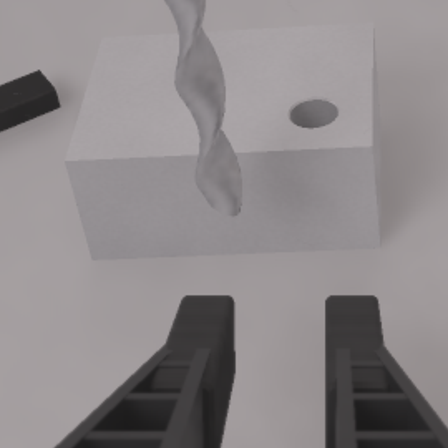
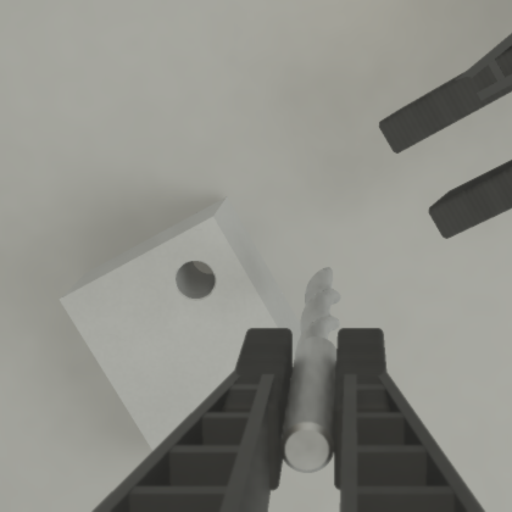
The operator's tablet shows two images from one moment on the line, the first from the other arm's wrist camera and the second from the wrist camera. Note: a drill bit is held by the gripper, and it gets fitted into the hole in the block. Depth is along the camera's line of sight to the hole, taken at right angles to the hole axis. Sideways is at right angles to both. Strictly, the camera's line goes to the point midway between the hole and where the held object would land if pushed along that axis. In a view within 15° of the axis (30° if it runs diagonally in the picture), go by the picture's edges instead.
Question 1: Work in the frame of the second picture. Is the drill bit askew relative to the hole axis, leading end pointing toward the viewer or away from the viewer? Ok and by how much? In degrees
away, 0.3°
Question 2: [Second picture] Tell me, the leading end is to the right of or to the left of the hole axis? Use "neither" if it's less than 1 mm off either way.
right
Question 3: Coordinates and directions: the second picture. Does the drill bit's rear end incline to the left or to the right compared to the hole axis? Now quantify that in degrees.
right, 0.7°
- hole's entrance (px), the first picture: [313, 112]
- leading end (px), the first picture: [223, 204]
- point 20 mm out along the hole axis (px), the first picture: [301, 3]
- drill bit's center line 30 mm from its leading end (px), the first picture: [189, 31]
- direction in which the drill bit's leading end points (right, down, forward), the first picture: [0.09, 0.76, 0.64]
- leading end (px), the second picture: [324, 283]
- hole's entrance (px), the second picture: [195, 280]
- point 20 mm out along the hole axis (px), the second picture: [177, 309]
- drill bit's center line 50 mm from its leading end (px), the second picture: [315, 369]
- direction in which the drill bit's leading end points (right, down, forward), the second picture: [0.00, -0.21, 0.98]
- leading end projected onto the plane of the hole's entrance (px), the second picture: [324, 282]
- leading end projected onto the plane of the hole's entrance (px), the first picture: [223, 205]
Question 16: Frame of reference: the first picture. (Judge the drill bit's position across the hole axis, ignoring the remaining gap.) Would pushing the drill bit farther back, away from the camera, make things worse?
No
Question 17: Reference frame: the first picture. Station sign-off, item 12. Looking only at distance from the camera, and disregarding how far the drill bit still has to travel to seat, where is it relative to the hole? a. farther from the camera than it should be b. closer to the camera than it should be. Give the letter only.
b
